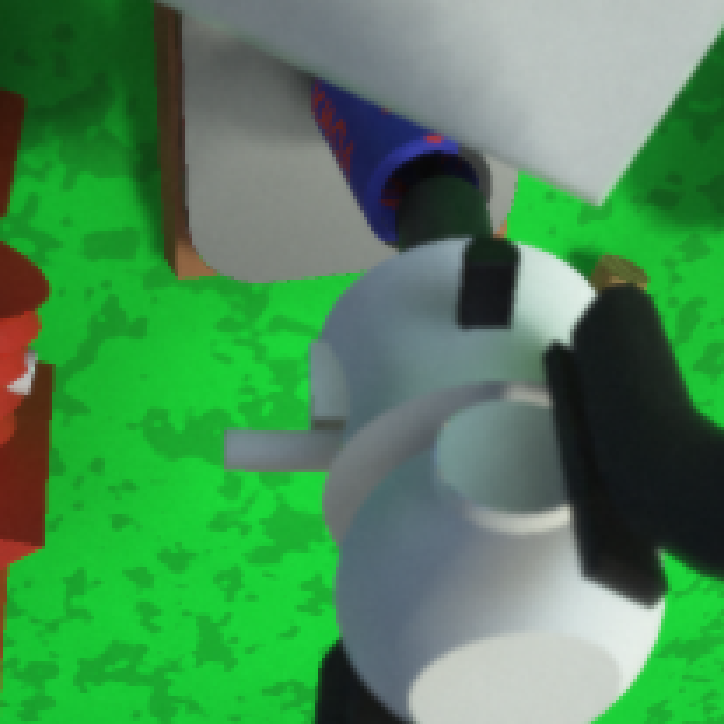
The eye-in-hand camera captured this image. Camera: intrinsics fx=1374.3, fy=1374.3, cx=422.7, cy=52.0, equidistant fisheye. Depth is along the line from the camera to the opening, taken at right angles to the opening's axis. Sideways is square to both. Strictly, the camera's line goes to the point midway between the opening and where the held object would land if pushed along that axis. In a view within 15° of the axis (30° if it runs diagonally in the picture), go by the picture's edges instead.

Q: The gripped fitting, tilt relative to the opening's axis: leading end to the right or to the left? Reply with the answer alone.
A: Right

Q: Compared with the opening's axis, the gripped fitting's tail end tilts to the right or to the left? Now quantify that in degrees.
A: 13 deg left

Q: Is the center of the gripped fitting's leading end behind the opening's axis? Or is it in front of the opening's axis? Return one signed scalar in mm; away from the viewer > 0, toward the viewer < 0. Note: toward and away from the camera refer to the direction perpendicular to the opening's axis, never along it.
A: 0.3

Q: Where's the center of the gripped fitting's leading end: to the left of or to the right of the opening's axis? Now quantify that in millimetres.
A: 0.2 mm right

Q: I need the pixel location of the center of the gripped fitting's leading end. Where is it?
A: (441, 212)

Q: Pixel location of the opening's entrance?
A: (430, 197)

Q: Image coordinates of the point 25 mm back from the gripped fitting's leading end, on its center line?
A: (471, 404)

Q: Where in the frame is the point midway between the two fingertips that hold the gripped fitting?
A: (476, 493)

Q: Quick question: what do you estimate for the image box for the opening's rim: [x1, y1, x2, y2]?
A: [379, 151, 479, 242]

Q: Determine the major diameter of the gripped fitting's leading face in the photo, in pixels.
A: 89

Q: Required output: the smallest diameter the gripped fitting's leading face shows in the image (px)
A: 71

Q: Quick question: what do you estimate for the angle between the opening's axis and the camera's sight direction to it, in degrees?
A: 35

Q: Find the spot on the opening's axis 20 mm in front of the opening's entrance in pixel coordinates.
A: (503, 317)

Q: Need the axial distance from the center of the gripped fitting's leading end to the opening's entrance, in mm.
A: 2.7

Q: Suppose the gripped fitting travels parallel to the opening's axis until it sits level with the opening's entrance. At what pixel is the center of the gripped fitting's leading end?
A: (432, 198)

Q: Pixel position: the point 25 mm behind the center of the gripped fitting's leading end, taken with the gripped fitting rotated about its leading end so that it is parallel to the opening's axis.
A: (540, 373)
